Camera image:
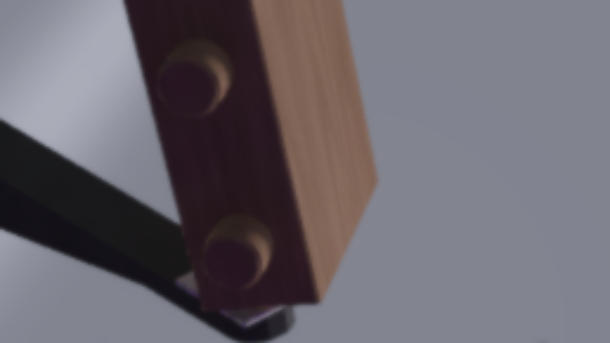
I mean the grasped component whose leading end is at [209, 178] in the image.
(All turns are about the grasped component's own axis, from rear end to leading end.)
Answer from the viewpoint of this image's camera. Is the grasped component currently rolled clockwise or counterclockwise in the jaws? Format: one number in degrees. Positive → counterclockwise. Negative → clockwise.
4
